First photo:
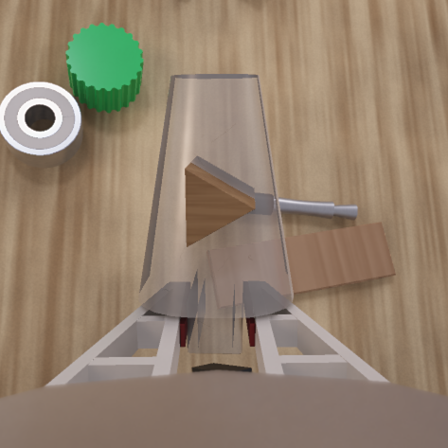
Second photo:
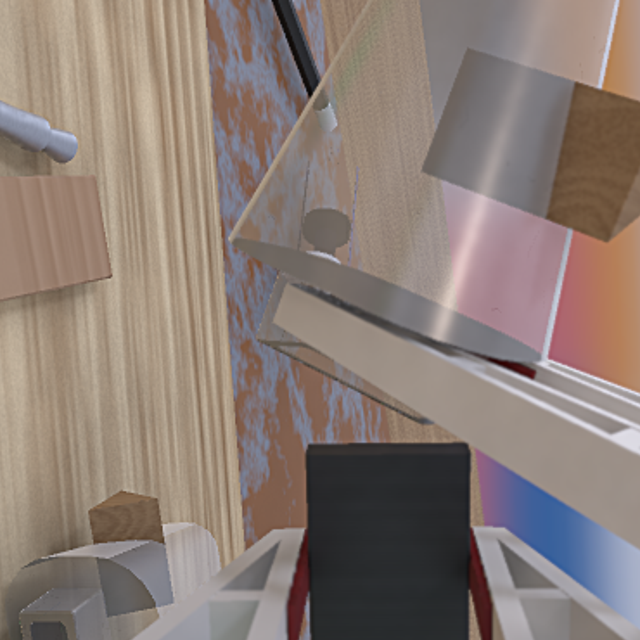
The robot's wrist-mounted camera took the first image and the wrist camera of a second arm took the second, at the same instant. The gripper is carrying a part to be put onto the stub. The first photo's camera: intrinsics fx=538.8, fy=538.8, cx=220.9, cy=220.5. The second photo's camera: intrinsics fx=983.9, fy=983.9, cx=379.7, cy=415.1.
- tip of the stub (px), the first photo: (219, 367)
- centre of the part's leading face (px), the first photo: (217, 329)
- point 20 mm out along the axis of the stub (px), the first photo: (208, 285)
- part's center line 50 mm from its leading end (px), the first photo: (216, 128)
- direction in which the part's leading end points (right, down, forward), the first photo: [0.01, 0.98, 0.21]
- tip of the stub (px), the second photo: (388, 448)
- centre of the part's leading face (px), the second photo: (358, 380)
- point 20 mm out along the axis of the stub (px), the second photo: (386, 298)
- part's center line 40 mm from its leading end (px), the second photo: (469, 88)
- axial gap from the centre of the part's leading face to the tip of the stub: 8.8 mm
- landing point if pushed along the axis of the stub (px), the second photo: (359, 443)
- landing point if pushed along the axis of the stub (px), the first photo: (222, 364)
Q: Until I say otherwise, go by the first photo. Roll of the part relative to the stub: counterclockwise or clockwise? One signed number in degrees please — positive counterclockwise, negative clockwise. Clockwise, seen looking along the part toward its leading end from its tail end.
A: -29.8
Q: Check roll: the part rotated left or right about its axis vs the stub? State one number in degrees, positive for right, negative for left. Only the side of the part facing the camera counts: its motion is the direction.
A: -29.8
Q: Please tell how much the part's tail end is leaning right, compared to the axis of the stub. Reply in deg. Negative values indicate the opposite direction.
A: +7.0
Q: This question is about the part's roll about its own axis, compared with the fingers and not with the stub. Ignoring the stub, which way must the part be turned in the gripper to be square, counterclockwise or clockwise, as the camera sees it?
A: It must be turned counterclockwise in the gripper.
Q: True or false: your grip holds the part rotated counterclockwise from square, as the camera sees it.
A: False
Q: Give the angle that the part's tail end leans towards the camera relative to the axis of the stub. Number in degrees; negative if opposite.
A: +20.3
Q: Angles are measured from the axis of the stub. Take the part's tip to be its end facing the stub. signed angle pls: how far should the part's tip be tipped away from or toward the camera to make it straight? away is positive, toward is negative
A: -20.3°
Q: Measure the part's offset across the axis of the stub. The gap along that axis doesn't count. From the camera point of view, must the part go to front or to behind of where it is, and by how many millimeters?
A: To front, 4.7 mm
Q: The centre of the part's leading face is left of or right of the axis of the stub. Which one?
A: right
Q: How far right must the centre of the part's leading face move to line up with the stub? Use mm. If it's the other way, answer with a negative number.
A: -0.9
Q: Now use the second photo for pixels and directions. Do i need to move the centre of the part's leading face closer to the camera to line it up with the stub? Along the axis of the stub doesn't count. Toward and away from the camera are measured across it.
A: yes
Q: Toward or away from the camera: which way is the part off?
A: Away from the camera
